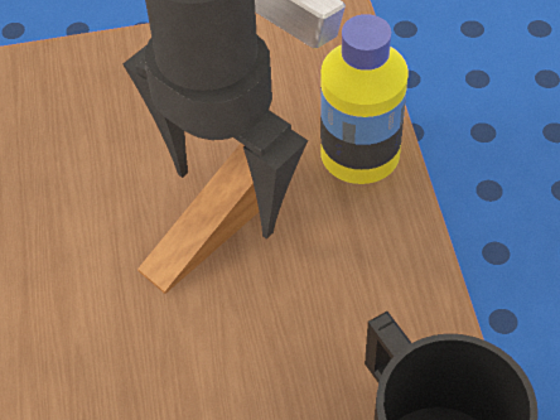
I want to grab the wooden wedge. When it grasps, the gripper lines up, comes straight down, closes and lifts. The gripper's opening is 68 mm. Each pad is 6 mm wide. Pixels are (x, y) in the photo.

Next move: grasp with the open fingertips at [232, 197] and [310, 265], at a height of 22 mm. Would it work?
No.
